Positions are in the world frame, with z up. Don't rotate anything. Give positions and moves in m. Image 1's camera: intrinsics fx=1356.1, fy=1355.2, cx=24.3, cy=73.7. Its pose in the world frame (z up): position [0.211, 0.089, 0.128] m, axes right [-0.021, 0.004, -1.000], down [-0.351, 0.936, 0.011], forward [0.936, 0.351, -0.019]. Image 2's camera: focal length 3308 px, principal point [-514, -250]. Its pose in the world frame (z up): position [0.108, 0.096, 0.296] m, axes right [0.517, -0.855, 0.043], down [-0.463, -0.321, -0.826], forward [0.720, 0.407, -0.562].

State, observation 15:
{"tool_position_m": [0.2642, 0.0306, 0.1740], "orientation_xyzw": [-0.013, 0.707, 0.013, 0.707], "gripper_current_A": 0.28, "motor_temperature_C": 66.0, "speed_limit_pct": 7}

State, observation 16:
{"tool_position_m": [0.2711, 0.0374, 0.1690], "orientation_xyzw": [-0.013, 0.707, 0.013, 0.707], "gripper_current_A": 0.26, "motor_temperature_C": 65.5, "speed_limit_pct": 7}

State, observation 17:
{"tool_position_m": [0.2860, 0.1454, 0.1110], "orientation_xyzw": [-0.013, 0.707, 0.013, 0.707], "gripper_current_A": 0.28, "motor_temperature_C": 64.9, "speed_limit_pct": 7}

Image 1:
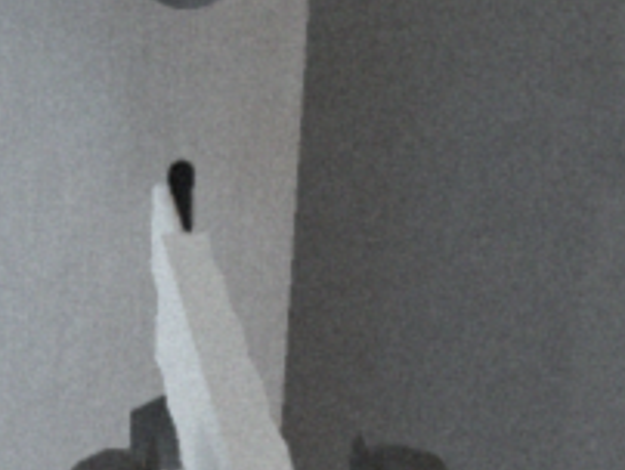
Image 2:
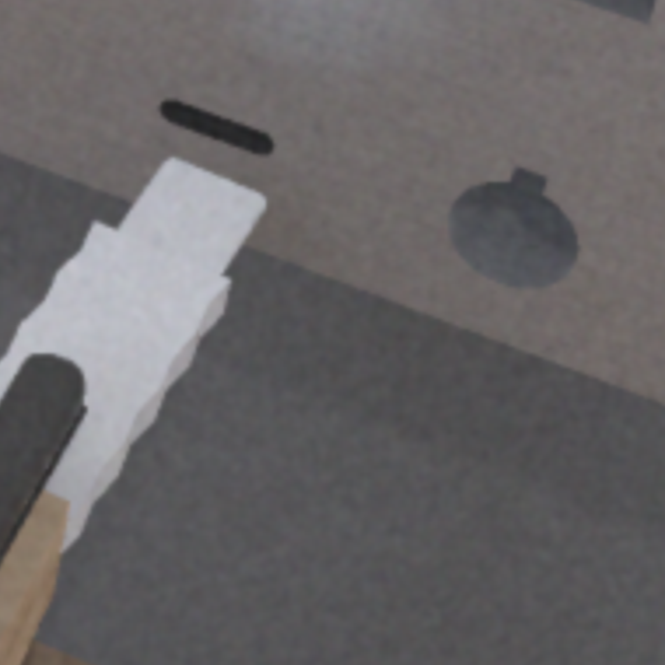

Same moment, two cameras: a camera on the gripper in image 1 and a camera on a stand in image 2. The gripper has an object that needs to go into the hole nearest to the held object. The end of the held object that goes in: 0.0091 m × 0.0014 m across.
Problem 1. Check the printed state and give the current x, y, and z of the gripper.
[0.2860, 0.1454, 0.1110]

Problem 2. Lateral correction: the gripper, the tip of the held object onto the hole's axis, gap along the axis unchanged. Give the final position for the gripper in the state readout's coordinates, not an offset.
[0.2859, 0.1485, 0.1076]

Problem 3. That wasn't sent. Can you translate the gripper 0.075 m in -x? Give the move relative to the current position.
[-0.0750, 0.0000, 0.0000]

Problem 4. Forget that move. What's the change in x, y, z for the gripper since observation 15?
[0.0218, 0.1148, -0.0630]
